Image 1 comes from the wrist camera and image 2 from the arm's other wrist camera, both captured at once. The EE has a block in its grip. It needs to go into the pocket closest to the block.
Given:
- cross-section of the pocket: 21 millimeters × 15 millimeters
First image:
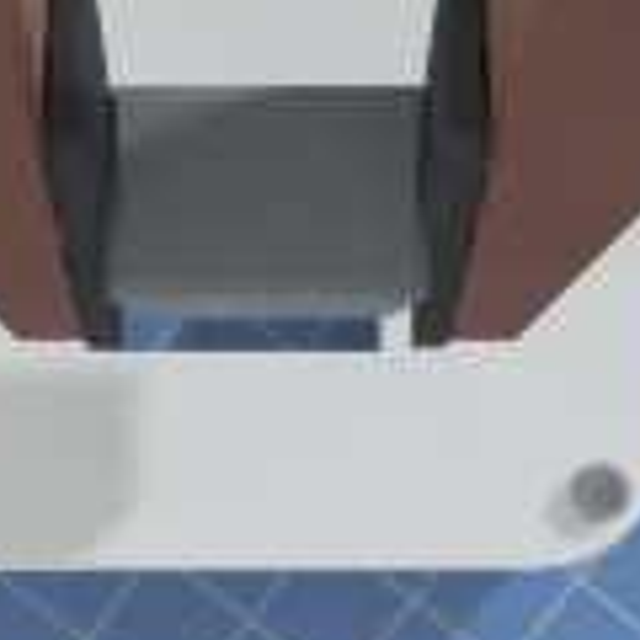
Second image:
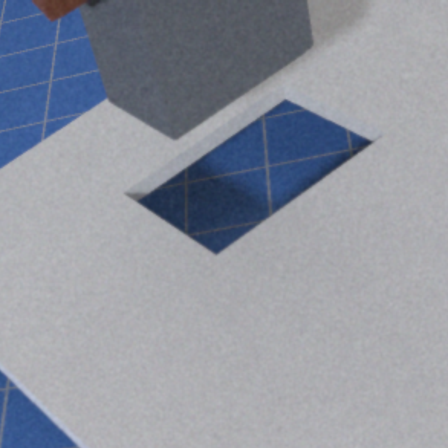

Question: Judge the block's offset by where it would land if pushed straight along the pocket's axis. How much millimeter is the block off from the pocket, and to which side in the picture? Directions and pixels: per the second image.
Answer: 1.9 mm to the left

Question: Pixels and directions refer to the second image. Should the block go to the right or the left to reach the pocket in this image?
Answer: The right

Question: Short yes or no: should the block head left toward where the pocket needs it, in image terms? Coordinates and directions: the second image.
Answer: No

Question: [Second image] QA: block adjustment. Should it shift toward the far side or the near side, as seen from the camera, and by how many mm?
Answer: Far side, 0.6 mm

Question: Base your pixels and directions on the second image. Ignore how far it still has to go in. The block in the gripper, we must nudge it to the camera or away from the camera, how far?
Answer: Away from the camera, 0.6 mm.

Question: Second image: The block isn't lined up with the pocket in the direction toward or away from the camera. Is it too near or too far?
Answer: Too near
